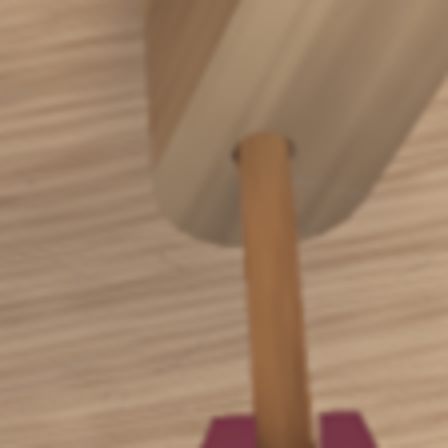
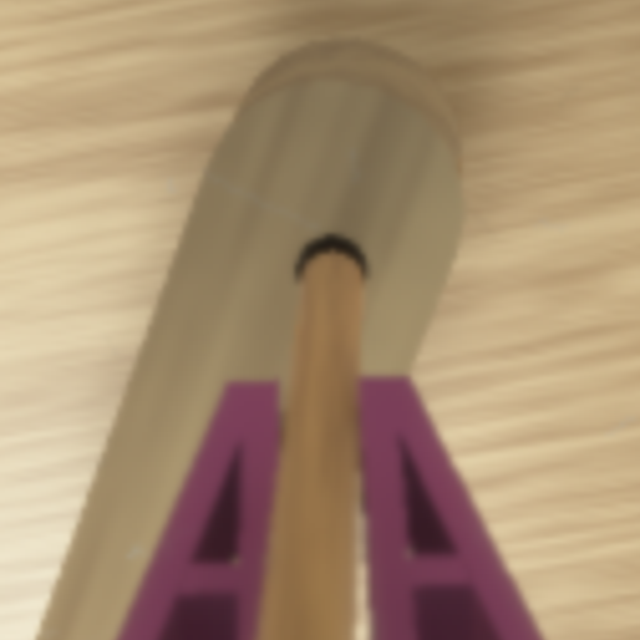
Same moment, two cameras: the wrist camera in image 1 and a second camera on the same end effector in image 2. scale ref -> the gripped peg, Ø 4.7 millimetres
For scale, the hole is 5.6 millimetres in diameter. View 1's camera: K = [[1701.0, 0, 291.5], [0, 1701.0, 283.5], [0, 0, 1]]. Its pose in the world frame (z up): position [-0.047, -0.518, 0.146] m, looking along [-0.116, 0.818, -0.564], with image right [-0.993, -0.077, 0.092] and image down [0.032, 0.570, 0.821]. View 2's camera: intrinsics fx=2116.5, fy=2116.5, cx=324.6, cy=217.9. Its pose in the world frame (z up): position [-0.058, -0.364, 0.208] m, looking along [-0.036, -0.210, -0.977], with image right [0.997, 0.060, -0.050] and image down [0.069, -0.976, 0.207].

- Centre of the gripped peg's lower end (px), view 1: (263, 149)
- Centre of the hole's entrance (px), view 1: (263, 153)
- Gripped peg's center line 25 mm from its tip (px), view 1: (280, 387)
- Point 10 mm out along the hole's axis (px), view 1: (273, 244)
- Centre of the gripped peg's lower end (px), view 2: (331, 282)
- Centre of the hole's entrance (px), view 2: (331, 270)
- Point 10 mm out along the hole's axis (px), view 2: (325, 302)
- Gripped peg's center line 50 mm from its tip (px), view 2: (314, 536)
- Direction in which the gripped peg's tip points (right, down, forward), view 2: [0.02, -0.24, 0.97]
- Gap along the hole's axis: 0.3 mm
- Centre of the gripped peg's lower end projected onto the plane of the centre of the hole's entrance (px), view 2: (332, 281)
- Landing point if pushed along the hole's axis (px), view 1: (263, 147)
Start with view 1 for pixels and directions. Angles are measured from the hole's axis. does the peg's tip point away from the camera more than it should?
yes
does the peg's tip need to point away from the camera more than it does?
no
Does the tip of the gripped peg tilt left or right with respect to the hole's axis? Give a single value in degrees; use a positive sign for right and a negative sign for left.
1
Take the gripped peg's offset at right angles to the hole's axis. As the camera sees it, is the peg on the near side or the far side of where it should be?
the near side
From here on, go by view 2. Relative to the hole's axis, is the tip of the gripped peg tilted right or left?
Left
